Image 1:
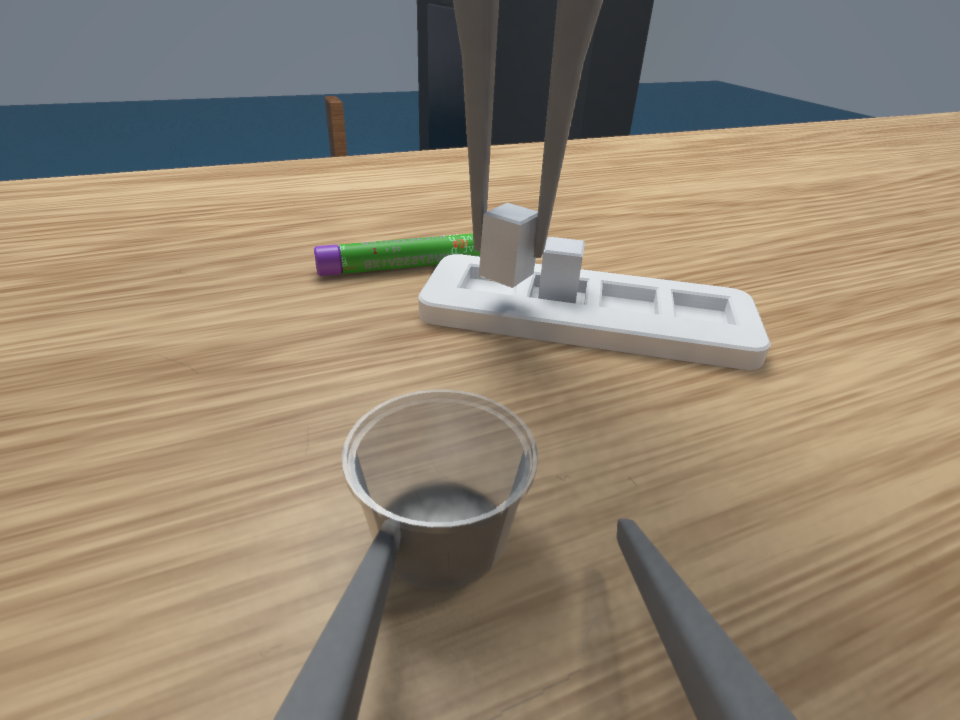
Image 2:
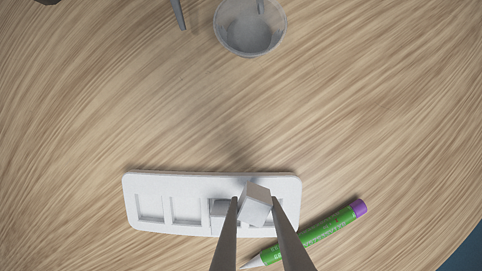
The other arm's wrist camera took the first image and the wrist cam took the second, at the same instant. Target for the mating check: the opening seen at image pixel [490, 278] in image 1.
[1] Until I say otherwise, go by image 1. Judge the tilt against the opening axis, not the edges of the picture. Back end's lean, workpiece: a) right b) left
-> a
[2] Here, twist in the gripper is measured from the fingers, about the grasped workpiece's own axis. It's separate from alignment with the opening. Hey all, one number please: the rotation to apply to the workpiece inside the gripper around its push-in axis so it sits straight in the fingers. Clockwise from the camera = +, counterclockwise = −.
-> -22.0°
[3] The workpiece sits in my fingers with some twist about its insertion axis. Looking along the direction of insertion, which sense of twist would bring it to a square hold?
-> Counterclockwise
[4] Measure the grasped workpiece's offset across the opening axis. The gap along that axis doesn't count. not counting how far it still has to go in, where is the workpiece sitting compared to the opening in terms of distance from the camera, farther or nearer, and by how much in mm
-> nearer, 20.4 mm
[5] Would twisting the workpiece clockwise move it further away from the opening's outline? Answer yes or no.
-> Yes
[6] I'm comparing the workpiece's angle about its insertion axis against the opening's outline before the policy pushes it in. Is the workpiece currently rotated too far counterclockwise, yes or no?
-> No.
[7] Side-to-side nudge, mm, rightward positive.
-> -6.0 mm
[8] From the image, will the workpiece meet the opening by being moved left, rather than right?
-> Yes
